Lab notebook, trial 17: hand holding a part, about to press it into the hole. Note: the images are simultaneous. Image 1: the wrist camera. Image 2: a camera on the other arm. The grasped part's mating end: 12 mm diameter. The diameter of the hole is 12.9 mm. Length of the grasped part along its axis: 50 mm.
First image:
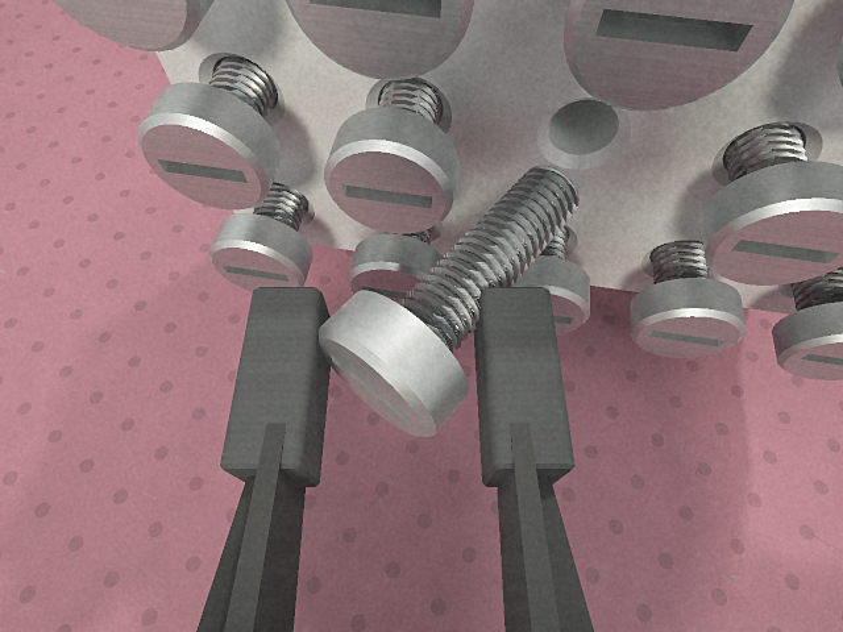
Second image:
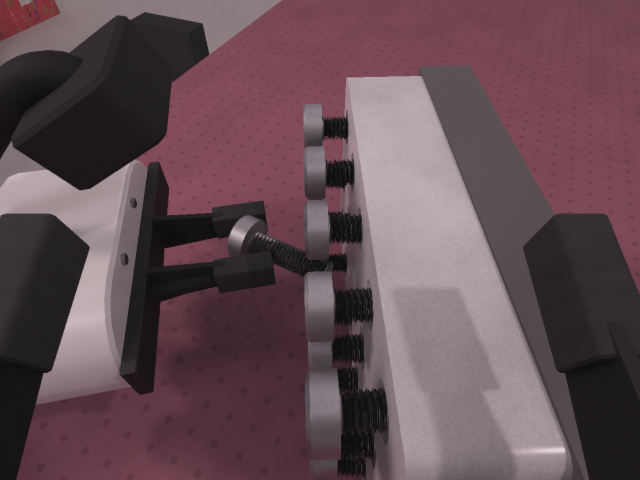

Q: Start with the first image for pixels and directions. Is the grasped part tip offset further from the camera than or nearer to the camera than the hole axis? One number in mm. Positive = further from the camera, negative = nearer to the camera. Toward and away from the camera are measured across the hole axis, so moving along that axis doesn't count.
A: +2
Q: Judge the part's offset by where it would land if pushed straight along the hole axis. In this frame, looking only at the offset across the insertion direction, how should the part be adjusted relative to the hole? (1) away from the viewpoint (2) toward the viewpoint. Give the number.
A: 2
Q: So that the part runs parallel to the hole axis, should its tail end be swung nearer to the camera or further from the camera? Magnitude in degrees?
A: 8 deg further
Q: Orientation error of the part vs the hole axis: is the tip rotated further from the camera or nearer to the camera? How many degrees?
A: 8 deg further
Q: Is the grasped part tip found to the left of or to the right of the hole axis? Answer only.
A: Left
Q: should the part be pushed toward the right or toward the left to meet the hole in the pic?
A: toward the right
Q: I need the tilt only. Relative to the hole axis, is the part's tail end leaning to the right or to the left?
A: Left
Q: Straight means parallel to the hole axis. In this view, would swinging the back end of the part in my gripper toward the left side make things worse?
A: Yes
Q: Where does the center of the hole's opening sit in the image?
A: (582, 136)
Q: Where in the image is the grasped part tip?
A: (551, 191)
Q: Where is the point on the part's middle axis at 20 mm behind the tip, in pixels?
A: (488, 260)
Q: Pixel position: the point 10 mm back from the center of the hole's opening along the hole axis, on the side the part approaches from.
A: (581, 175)
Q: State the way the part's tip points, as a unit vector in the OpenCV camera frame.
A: [0.63, -0.67, 0.38]
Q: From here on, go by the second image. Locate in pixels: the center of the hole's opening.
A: (354, 277)
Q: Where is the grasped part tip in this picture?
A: (328, 274)
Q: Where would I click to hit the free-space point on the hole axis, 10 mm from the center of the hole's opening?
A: (332, 278)
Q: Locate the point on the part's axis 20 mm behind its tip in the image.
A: (290, 258)
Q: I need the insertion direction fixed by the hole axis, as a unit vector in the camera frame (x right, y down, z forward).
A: [1.00, -0.03, 0.02]
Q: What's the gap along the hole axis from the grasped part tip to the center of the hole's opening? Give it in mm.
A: 12 mm
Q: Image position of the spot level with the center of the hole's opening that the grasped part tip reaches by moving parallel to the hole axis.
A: (353, 273)
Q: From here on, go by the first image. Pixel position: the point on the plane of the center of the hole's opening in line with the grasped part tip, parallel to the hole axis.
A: (554, 146)
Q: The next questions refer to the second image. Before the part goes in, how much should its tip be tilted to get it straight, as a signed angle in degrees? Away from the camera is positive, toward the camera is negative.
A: +17°
